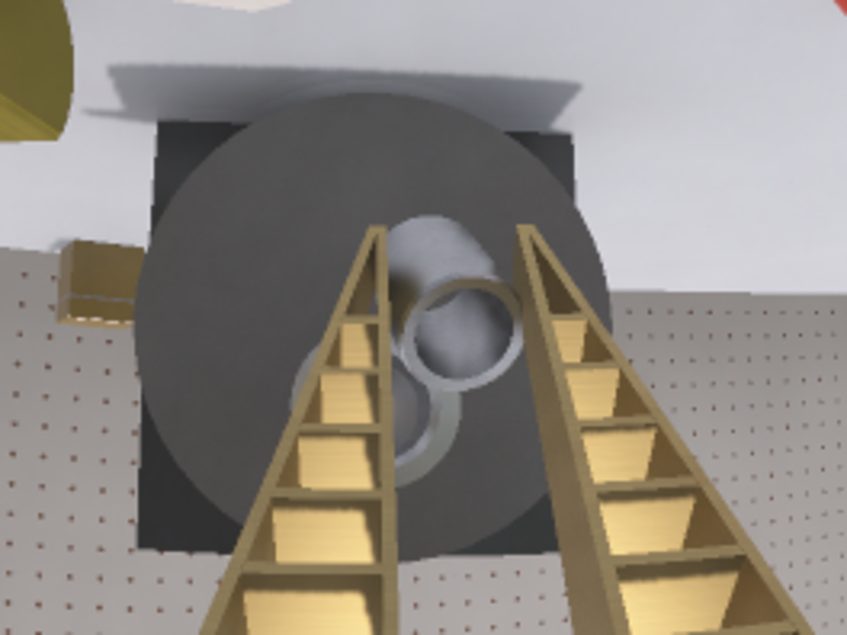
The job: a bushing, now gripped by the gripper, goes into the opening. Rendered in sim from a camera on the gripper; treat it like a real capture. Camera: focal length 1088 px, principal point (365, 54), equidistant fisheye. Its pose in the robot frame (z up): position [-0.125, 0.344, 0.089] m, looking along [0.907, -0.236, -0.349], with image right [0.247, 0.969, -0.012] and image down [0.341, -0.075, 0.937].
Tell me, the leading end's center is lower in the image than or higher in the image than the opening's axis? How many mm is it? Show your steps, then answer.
Leading end at (426, 270), opening at (376, 406)
Gap along the axis ≈ 58.4 mm
Pushed straight in, it lands at (395, 308)
Its miss has a component of 97.5 px toward the top of the picture
Scale that way ≈ 4.19 px/mm
Offset = 97.5 / 4.19 = 23.3 mm
Answer: 23.3 mm higher
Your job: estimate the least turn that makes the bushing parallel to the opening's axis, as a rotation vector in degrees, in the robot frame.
[-10, -29, 7]
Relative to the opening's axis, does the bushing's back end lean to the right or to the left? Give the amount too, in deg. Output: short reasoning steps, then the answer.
Leading end at (426, 270)
20 mm back along its center line: (452, 314)
If it were straight, that would be at (441, 252)
The difference has a component of 12.7 px to the right
At about 5.89 px/mm, that's 12.7 / 5.89 = 2.2 mm
Its back end leans asin(2.2 / 20) = 6° that way, so its leading end points to the left
Answer: 6° right
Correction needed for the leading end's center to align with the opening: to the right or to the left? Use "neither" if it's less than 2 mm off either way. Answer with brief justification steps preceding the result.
Leading end at (426, 270), opening at (376, 406)
Gap along the axis ≈ 58.4 mm
Pushed straight in, it lands at (395, 308)
Its miss has a component of 19.2 px to the right
Scale that way ≈ 4.24 px/mm
Offset = 19.2 / 4.24 = 4.5 mm
Answer: Left
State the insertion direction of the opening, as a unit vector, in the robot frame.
[0.95, -0.32, 0.00]
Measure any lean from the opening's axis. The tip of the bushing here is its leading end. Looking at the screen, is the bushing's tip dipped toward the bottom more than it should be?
No
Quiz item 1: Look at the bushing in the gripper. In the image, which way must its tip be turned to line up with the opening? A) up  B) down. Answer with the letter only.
B
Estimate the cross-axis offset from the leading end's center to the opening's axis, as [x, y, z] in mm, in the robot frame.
[-1.3, -4.0, 23.3]
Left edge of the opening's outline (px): (319, 405)
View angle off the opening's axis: 5°
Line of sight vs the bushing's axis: 26°
